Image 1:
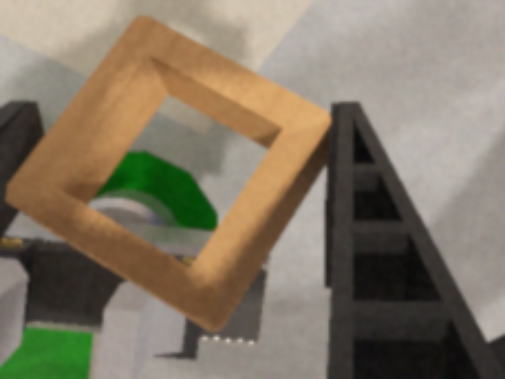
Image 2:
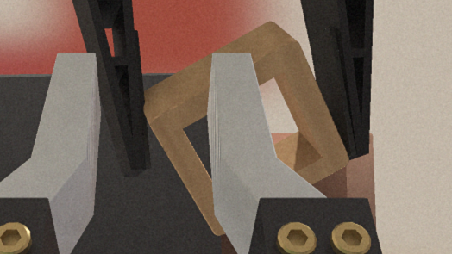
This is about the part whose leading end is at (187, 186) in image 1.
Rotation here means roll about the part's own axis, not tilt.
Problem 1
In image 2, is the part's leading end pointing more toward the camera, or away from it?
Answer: Toward
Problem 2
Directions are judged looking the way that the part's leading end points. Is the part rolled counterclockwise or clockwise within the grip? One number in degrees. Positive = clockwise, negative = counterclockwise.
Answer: +30
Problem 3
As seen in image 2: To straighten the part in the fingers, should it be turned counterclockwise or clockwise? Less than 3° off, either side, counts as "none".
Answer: Clockwise
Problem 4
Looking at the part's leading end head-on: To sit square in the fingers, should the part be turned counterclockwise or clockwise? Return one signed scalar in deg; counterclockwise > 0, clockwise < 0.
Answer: -30
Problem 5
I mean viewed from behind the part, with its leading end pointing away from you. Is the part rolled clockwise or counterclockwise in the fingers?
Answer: Clockwise
